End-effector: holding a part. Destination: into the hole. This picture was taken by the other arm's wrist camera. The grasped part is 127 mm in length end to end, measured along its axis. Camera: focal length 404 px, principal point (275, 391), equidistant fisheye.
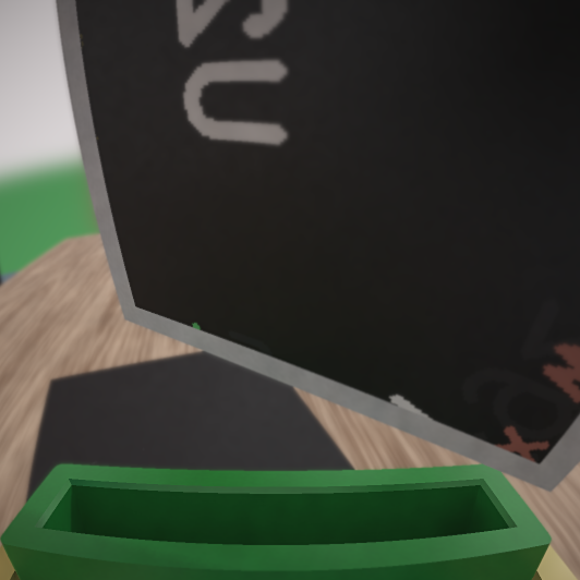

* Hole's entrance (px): (275, 513)
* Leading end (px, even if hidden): (321, 381)
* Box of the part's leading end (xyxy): [138, 307, 540, 484]
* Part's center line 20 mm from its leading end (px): (335, 238)
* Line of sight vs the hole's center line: 50°
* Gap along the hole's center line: 0.0173 m
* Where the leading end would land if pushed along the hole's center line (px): (315, 492)
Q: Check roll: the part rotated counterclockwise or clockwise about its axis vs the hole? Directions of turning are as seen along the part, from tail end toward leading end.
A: Clockwise
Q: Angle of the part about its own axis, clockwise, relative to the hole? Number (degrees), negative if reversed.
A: +29
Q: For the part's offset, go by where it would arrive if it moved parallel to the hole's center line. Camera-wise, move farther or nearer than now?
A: Nearer
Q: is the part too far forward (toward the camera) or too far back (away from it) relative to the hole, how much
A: too far back, 5.3 mm
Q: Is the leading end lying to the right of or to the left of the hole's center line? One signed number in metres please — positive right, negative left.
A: +0.0055
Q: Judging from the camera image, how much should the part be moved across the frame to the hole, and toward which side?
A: 5.5 mm toward the left
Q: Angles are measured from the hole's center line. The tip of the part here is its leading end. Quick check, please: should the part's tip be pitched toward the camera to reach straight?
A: Yes
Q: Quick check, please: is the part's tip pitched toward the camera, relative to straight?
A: No
